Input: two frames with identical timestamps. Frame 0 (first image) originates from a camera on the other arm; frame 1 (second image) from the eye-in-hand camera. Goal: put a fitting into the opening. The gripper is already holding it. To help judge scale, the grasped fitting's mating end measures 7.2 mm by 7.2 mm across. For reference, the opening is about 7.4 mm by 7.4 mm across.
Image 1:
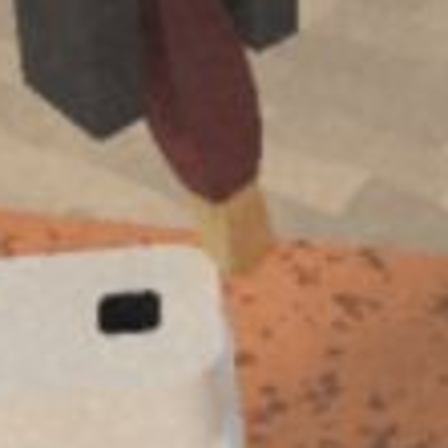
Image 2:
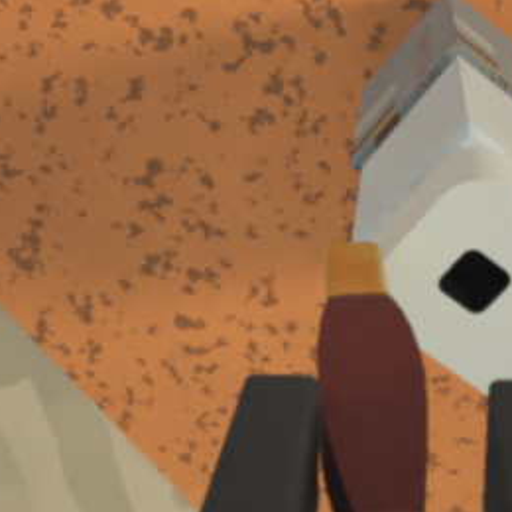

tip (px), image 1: [241, 253]
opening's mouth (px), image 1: [129, 312]
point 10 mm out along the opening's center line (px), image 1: [119, 248]
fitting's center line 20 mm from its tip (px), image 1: [206, 129]
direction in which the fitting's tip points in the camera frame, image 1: [0.26, 0.78, 0.57]
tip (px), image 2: [352, 265]
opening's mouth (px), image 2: [474, 282]
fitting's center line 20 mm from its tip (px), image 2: [364, 361]
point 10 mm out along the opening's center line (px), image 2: [479, 323]
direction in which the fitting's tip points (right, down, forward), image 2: [-0.12, -0.41, 0.90]
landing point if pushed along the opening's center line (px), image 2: [352, 260]
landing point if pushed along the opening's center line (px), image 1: [242, 262]

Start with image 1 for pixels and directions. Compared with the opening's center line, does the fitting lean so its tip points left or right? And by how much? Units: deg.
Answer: 7° right

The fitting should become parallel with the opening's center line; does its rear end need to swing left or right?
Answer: right

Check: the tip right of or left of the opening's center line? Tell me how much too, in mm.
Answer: 14.5 mm right

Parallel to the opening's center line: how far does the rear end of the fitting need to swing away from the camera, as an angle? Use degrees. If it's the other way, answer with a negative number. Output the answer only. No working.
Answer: 2

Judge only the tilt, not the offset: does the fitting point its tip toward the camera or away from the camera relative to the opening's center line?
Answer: away

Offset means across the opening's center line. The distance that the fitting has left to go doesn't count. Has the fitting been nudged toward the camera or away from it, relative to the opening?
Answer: Away from it

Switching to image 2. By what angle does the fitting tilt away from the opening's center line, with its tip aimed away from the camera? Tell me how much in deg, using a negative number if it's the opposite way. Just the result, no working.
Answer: -2

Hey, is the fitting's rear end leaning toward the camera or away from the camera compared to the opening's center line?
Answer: away
